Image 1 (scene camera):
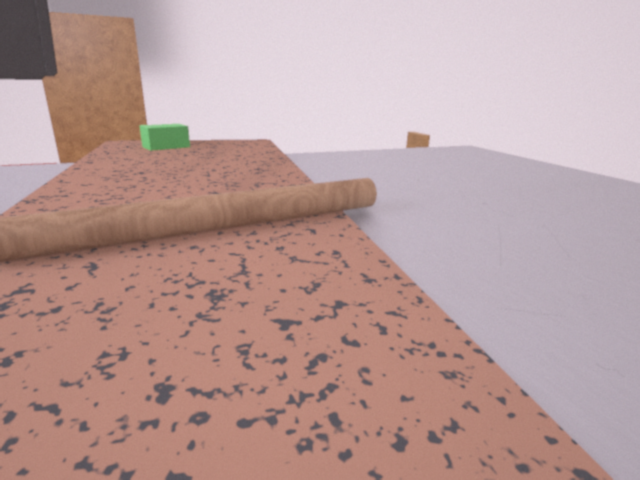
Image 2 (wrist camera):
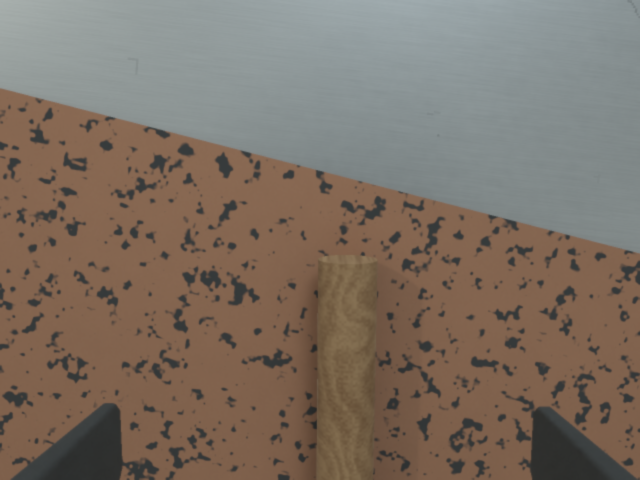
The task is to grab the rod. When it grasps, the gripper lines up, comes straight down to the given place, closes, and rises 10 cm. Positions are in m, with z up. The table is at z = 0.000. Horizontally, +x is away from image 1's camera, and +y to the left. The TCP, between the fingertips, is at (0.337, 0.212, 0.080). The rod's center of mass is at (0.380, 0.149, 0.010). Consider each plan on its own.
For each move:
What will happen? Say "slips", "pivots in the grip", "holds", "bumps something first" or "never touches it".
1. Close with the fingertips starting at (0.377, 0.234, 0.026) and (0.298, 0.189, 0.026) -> never touches it
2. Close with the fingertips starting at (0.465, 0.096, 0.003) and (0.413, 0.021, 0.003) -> slips
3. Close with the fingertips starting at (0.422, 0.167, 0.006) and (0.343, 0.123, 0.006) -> holds
